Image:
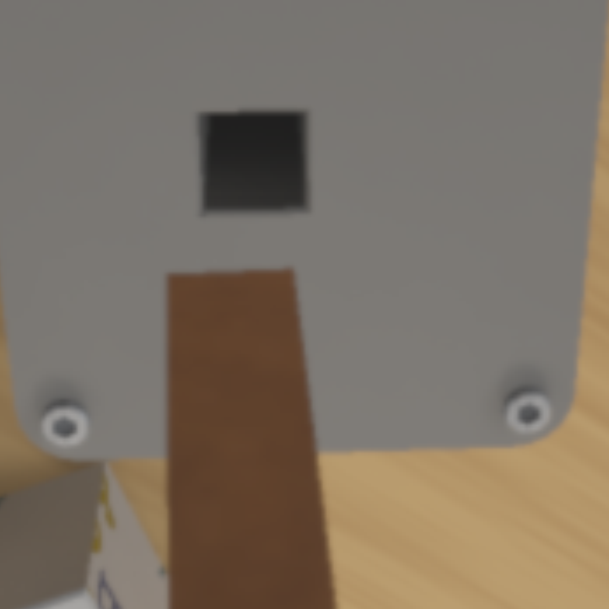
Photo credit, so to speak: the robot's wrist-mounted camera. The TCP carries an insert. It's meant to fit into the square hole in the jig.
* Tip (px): [232, 319]
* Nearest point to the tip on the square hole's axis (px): [254, 352]
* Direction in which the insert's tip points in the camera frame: [-0.11, -0.59, 0.80]
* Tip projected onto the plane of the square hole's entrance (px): [236, 135]
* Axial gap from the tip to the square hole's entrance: 40 mm
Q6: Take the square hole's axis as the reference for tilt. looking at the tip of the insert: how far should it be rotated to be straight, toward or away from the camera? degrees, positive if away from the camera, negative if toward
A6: +8°
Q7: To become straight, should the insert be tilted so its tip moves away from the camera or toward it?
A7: It should be tilted so its tip moves away from the camera.
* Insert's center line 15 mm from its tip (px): [240, 447]
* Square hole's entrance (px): [253, 162]
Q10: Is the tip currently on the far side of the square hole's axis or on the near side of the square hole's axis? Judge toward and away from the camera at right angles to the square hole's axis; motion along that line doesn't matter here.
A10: Near side
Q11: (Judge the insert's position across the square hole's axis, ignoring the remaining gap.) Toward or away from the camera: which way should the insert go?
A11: Away from the camera
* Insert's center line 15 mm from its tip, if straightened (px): [230, 422]
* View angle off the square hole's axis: 22°
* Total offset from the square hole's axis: 3 mm
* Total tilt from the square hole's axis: 9°
